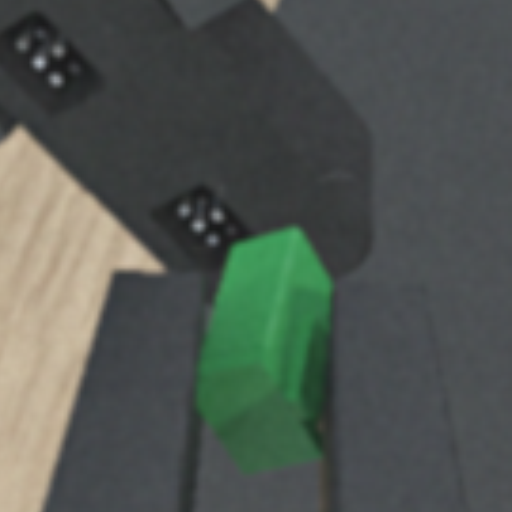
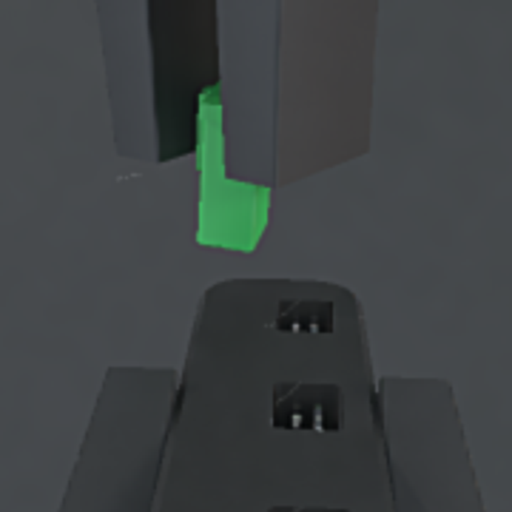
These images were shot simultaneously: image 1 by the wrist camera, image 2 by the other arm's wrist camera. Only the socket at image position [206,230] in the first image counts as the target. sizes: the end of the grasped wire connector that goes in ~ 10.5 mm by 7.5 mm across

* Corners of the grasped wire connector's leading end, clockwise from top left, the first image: [230, 244], [298, 224], [345, 304], [278, 321]
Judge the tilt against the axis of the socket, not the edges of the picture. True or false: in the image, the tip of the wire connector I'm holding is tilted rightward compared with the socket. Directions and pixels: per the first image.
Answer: True
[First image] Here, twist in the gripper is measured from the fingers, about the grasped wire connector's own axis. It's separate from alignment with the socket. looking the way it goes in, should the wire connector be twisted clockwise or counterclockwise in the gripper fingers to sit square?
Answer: clockwise
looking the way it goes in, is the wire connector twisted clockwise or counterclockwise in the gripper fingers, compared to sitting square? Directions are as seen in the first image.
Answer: counterclockwise
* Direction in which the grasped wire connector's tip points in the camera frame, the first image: [0.18, -0.56, 0.81]
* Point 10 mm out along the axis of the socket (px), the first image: [195, 296]
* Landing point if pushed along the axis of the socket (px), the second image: [231, 307]
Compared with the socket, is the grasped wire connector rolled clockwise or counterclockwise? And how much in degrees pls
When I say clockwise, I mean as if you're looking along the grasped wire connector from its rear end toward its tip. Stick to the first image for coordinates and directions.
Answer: Clockwise, 9.1°
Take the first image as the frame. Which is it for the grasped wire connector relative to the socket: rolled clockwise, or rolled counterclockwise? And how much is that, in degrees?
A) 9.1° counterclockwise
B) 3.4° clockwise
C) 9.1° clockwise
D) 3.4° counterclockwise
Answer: C
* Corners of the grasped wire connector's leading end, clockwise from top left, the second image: [215, 214], [267, 221], [252, 253], [196, 245]
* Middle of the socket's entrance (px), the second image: [305, 315]
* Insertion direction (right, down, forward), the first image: [0.08, -0.61, 0.79]
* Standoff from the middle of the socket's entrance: 10.9 mm
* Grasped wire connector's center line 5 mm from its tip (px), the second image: [235, 199]
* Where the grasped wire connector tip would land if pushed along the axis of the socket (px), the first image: [294, 201]
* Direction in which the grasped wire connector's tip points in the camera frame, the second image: [-0.07, 0.90, 0.44]
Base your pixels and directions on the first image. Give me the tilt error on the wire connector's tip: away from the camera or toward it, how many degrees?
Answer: Away from the camera, 2.5°
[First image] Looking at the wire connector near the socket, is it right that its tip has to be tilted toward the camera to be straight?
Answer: Yes
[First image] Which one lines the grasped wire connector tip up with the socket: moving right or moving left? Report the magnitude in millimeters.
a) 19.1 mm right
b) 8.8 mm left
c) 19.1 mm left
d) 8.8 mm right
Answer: b
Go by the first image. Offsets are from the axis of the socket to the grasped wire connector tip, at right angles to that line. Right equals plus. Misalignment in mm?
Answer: 8.8 mm
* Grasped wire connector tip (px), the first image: [288, 274]
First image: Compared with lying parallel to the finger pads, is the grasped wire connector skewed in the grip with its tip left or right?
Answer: Right
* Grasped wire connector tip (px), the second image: [233, 233]
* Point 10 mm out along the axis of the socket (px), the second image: [308, 246]
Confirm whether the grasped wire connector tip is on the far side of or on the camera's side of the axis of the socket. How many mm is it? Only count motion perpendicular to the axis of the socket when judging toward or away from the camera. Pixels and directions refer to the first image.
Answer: Camera's side, 5.5 mm
